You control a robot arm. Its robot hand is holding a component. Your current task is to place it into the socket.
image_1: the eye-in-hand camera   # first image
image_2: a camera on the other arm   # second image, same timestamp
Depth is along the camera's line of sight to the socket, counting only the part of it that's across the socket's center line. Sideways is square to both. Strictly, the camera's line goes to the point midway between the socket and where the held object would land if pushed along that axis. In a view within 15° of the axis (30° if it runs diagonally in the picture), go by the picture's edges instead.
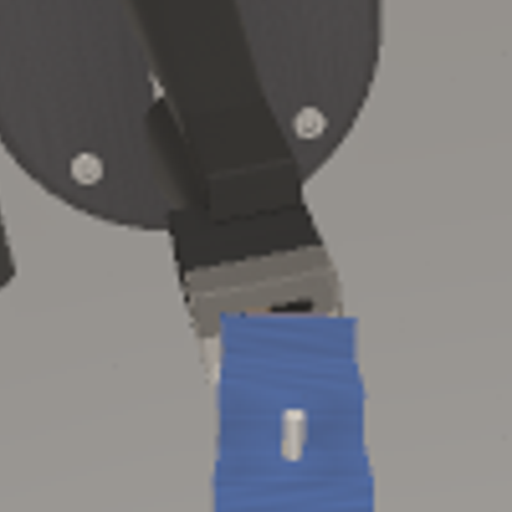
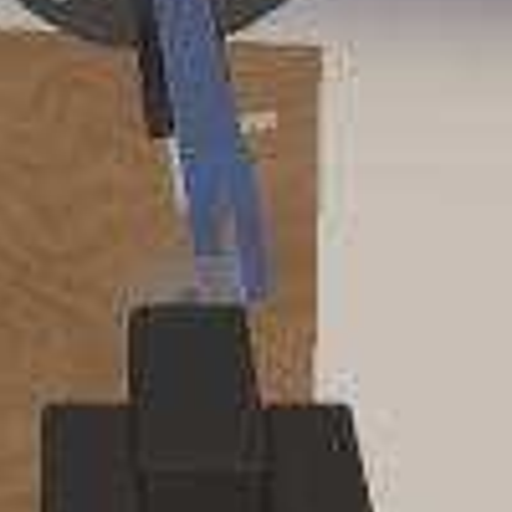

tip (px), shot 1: (287, 317)
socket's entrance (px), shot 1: (270, 318)
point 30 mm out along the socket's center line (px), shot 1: (325, 461)
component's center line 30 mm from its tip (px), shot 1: (291, 480)
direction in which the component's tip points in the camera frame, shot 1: [0.04, -0.47, 0.88]
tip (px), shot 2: (232, 259)
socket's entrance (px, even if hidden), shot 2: (181, 336)
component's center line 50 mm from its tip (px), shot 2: (193, 66)
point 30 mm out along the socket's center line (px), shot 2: (164, 141)
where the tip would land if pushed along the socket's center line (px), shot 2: (241, 328)
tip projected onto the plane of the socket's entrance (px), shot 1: (271, 277)
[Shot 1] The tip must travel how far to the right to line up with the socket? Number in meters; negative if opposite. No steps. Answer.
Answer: -0.002
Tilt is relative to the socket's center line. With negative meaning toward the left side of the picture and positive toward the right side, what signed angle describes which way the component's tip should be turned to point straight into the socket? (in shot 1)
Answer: -9°
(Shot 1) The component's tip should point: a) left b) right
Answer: a
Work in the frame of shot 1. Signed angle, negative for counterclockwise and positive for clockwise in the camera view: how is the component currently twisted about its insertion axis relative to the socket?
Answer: 10°
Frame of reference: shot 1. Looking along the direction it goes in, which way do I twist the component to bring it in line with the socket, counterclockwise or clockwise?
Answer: Twist it 10° counterclockwise.
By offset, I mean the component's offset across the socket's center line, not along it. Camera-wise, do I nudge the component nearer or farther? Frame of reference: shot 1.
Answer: farther
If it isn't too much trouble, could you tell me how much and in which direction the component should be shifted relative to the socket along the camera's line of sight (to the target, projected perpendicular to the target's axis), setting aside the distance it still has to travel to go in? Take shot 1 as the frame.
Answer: 5 mm away from the camera
